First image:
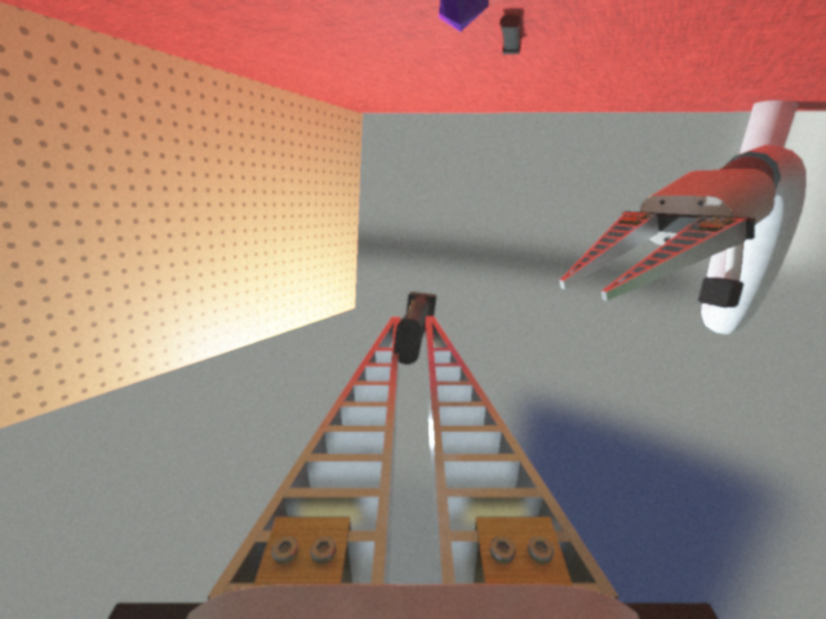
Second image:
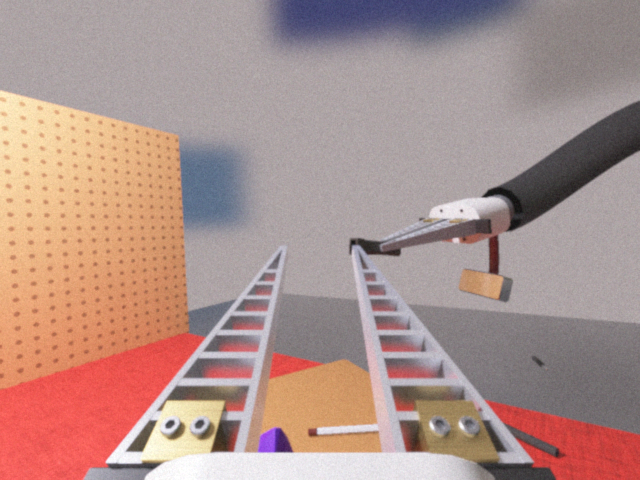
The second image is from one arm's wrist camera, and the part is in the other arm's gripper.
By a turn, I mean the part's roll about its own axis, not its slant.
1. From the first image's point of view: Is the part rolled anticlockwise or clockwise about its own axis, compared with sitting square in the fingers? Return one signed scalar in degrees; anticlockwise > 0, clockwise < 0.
-6.5

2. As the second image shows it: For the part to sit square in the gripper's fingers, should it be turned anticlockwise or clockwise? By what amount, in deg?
6.5 deg clockwise

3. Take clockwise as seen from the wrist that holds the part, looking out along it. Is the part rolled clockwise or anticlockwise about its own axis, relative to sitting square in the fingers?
clockwise

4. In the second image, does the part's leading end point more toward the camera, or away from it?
toward
